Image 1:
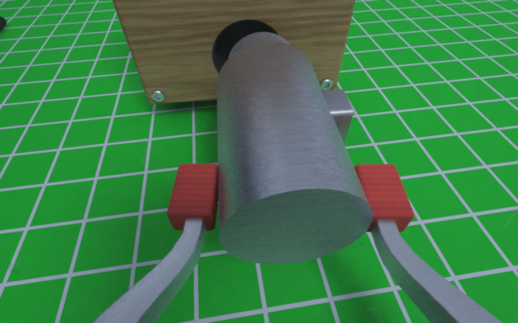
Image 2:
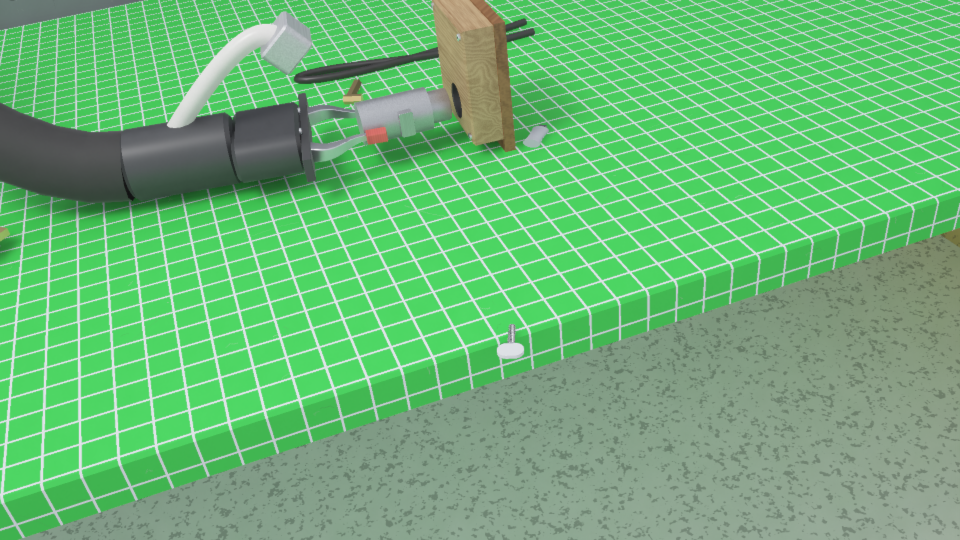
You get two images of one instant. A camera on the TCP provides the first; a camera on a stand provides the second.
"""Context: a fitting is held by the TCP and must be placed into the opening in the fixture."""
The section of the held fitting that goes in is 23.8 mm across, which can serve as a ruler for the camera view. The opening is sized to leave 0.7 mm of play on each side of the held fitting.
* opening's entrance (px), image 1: (248, 56)
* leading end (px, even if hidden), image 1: (260, 63)
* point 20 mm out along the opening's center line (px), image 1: (252, 86)
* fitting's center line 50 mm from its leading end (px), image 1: (283, 171)
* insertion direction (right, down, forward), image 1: [-0.09, -0.74, 0.67]
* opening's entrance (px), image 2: (456, 100)
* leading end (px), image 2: (447, 103)
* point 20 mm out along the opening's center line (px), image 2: (430, 106)
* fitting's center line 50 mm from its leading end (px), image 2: (381, 118)
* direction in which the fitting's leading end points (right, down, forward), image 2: [0.95, -0.26, 0.18]
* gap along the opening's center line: 8 mm
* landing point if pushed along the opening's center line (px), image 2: (457, 101)
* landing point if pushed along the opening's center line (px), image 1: (258, 52)
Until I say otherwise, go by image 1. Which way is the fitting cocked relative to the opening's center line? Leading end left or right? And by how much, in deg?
0°
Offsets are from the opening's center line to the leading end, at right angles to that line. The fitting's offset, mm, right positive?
4 mm
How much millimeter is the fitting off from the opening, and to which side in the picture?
4 mm to the right
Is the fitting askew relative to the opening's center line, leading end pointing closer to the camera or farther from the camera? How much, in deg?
closer, 1°
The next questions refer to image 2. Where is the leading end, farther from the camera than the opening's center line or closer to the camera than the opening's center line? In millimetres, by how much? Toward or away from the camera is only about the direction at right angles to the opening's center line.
closer, 4 mm
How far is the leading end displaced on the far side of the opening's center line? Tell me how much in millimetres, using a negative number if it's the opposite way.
-4
